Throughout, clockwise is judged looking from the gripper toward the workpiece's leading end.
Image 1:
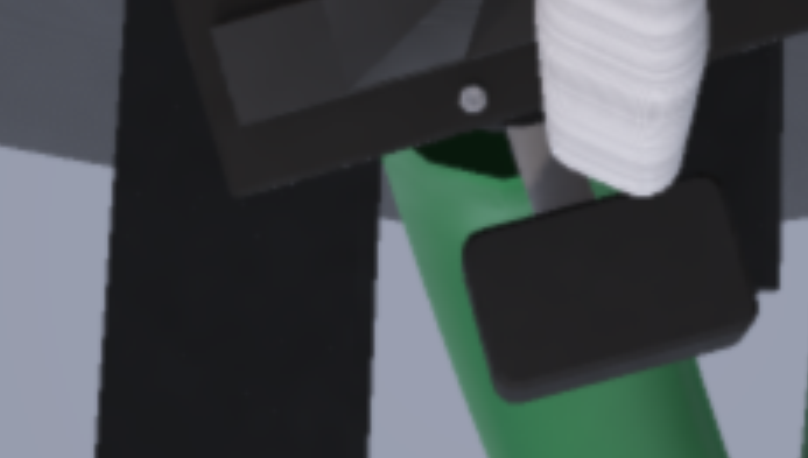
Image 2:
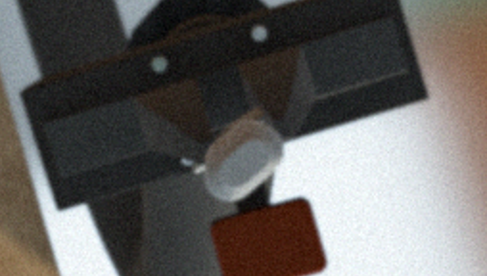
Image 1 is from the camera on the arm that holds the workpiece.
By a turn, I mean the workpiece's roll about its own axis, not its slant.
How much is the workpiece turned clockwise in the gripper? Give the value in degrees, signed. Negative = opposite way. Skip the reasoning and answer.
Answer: 23
